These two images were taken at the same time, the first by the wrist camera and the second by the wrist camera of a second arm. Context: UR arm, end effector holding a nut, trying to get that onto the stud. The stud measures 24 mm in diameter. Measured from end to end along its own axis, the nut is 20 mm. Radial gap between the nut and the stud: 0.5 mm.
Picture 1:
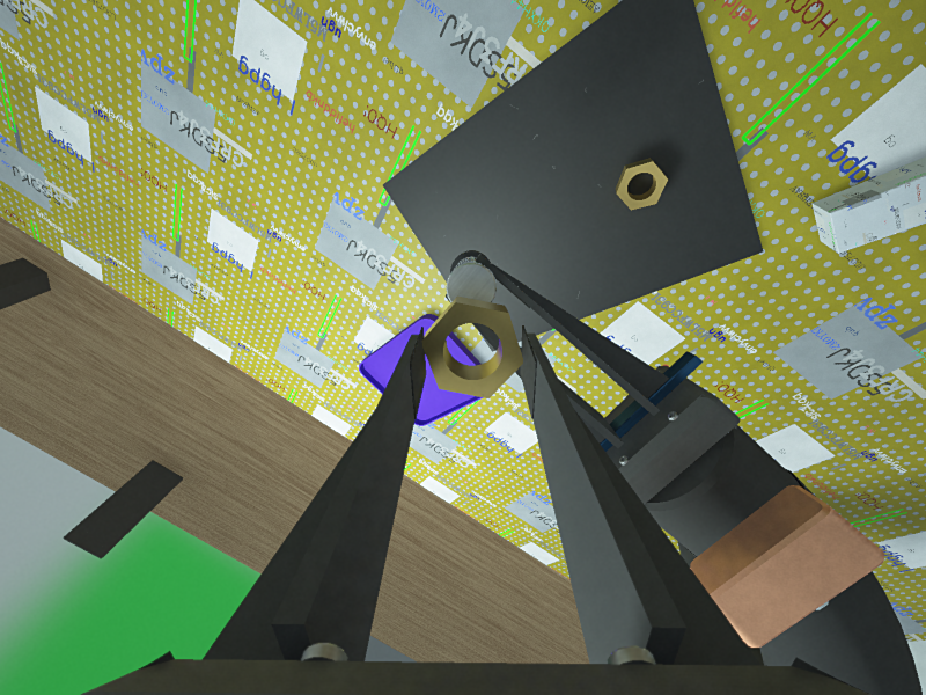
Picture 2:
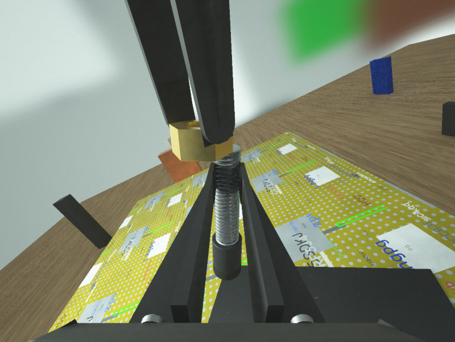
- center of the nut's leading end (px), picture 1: x=472, y=340
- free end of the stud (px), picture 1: x=471, y=288
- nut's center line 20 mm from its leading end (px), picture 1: x=472, y=351
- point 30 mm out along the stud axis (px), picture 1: x=470, y=297
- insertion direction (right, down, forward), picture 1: [0.03, -0.26, 0.96]
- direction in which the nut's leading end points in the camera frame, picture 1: [0.03, -0.26, 0.96]
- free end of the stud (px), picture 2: x=227, y=147
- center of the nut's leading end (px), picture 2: x=202, y=152
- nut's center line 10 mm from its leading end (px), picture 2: x=201, y=138
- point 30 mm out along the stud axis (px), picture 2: x=226, y=108
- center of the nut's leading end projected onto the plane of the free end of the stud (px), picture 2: x=202, y=153
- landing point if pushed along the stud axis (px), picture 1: x=472, y=339
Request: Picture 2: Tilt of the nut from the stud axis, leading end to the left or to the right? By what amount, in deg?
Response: 0°
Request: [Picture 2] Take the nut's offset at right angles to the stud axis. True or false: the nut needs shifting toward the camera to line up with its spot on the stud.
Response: False
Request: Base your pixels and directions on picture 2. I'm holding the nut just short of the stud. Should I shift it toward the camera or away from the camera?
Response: I should shift it away from the camera.
